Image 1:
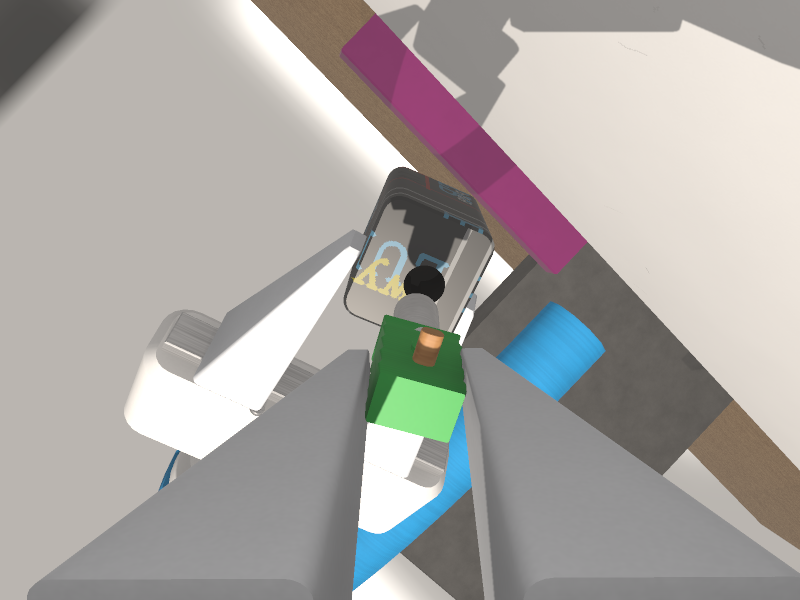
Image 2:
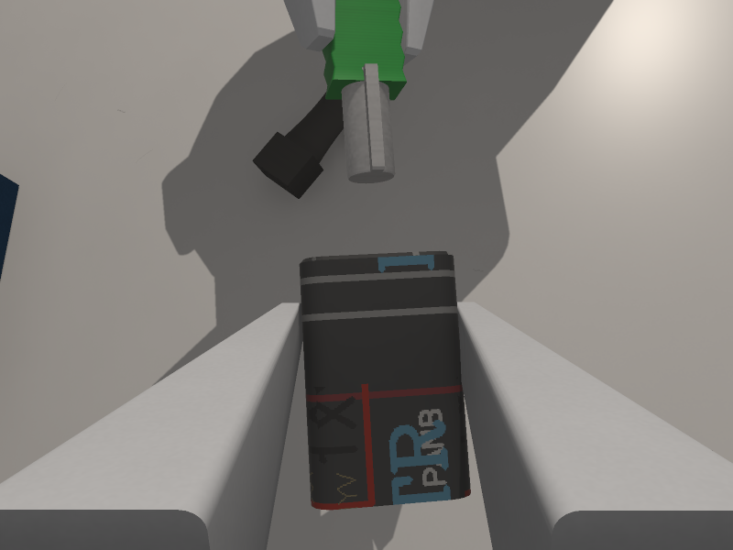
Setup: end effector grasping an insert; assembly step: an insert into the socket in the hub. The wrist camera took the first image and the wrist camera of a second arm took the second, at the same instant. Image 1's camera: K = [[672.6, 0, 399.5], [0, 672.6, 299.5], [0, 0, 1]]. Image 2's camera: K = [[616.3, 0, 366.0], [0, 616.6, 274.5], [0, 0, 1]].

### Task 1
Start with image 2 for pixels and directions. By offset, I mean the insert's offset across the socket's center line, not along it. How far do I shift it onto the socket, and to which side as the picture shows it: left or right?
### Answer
2 mm to the right
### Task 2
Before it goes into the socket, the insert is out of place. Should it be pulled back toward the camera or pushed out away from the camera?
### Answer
Pushed out
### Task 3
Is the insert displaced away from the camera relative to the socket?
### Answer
No
